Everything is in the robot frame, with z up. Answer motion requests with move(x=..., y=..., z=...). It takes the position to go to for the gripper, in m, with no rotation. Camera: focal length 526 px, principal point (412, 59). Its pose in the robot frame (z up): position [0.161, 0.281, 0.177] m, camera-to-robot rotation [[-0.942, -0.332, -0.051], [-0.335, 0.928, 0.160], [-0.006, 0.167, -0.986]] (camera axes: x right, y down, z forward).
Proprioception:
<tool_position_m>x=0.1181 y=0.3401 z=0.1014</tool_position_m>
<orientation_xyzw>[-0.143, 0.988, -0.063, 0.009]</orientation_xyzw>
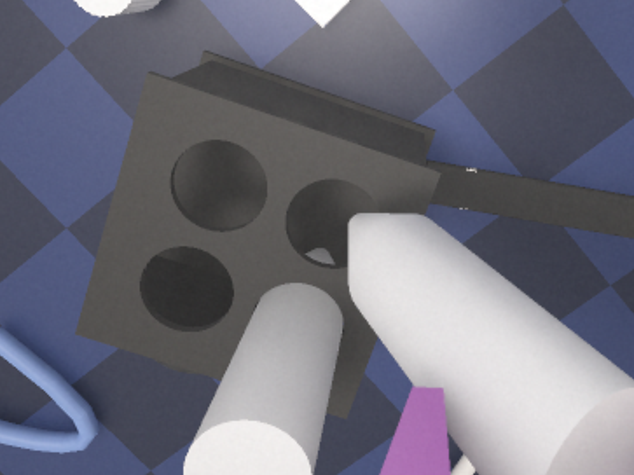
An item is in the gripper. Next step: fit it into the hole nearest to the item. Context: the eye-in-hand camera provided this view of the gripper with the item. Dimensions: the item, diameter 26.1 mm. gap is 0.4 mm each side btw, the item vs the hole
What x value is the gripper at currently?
0.1181 m

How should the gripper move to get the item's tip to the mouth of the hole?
move(x=0.1248, y=0.3435, z=0.0996)

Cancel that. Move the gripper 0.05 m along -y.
move(x=0.1181, y=0.2901, z=0.1014)
